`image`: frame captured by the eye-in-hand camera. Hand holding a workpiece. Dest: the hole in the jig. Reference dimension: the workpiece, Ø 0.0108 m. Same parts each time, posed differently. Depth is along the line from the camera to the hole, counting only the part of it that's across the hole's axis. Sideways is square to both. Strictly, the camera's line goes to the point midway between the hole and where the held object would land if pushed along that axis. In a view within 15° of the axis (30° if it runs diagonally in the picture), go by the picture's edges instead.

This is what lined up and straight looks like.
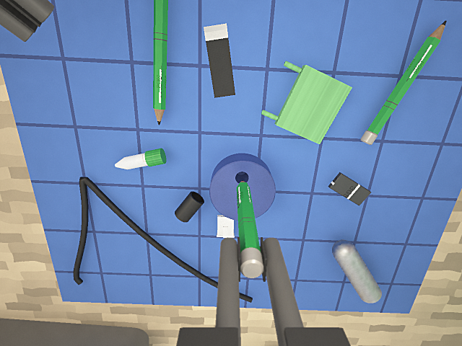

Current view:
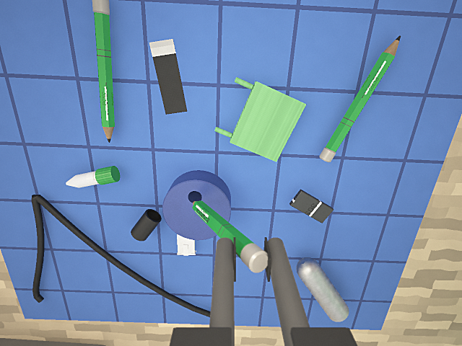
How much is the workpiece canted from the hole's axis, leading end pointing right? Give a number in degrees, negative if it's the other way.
-20.7
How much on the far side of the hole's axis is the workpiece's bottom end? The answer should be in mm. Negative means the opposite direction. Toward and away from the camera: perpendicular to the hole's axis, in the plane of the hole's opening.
3
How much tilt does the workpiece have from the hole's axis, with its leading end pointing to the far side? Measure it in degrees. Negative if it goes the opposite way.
18.1
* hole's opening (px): (194, 197)
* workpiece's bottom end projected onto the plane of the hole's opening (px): (194, 200)

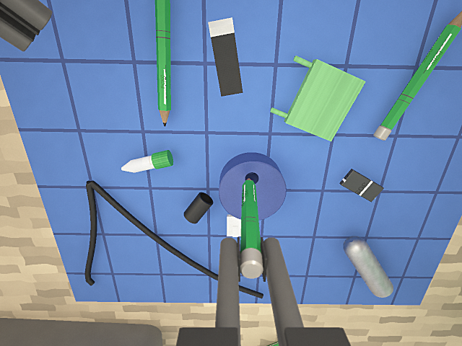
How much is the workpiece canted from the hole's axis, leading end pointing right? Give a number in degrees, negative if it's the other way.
2.9
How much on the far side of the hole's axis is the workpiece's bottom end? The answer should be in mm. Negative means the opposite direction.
-1
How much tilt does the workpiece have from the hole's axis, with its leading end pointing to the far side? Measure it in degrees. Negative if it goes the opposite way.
1.8
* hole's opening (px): (251, 178)
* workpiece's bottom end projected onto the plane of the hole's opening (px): (248, 177)

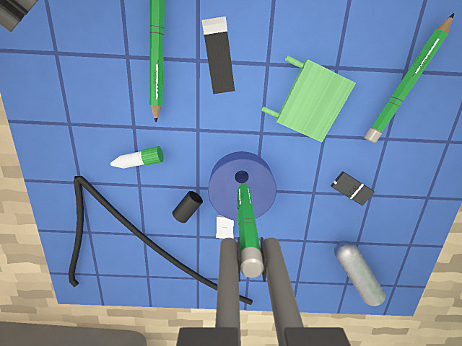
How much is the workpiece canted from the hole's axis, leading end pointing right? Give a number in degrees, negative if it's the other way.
0.1
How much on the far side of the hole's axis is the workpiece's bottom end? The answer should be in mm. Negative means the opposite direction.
6
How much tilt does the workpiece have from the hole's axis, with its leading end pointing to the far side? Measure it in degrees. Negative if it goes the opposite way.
1.4
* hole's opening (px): (241, 176)
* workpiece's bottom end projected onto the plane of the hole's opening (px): (242, 183)

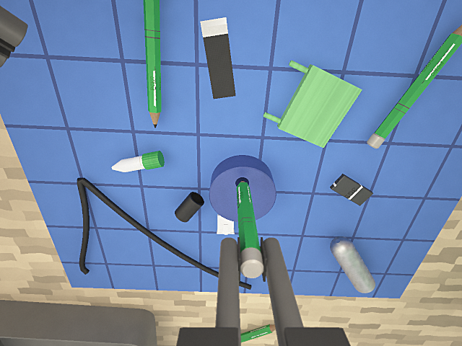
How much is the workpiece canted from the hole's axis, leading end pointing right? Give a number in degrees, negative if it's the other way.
-0.9
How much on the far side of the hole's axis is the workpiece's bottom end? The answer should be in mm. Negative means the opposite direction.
-2
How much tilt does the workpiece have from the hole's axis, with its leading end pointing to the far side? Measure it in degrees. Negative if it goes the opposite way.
8.1
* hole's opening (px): (242, 183)
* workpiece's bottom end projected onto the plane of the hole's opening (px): (242, 180)

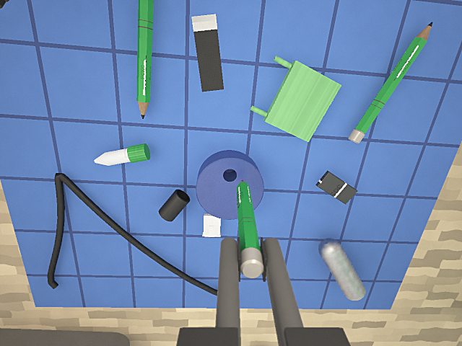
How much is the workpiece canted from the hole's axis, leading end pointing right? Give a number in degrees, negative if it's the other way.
3.2
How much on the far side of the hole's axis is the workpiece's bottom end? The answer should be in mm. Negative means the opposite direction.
6
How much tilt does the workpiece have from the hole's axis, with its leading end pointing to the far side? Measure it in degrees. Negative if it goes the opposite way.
0.9
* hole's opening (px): (229, 175)
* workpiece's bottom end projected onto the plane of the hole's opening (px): (242, 180)

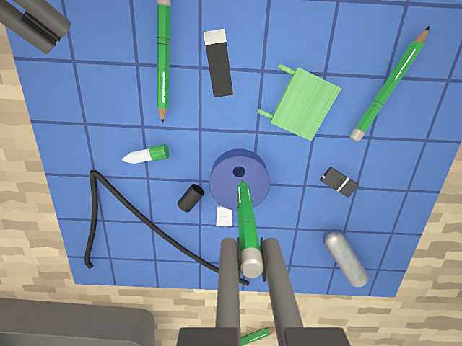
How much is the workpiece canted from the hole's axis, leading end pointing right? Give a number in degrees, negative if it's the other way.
-0.6
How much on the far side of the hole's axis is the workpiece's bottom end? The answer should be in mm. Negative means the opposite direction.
-3
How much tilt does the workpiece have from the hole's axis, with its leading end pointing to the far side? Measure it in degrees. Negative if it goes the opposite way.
2.1
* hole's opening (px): (239, 171)
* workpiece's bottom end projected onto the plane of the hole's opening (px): (241, 169)

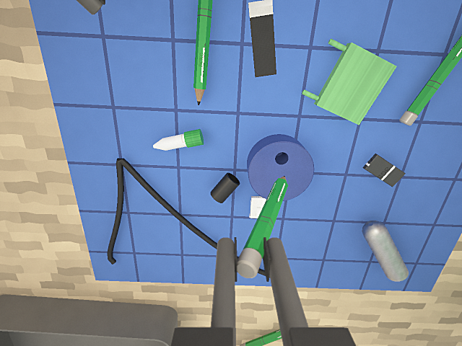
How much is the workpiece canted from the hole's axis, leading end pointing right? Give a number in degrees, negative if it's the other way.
18.7
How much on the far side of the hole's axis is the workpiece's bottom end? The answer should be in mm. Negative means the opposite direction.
7
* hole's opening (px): (281, 158)
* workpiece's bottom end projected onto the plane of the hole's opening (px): (279, 166)
